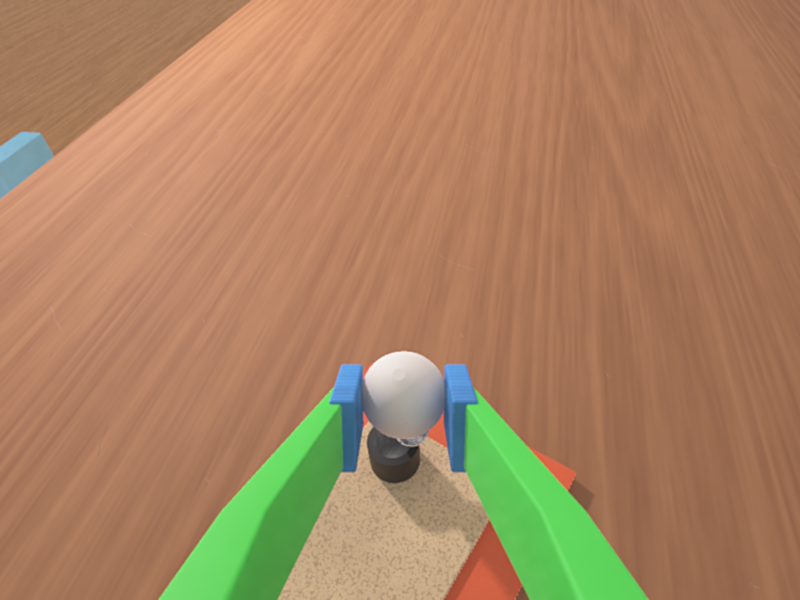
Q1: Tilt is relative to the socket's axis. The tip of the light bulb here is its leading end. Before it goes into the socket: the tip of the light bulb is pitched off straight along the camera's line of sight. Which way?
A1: Away from the lens
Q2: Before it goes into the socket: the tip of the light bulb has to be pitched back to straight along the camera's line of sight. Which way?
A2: Toward the lens
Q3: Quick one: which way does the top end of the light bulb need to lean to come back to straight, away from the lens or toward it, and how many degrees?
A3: Away from the lens, 8°
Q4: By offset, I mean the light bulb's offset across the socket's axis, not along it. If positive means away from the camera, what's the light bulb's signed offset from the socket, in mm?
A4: +1.2 mm
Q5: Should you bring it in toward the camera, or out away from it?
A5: In toward the camera
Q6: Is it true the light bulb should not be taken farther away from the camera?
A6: Yes
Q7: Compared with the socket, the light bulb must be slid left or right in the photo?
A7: Left
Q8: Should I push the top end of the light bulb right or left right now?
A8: Right
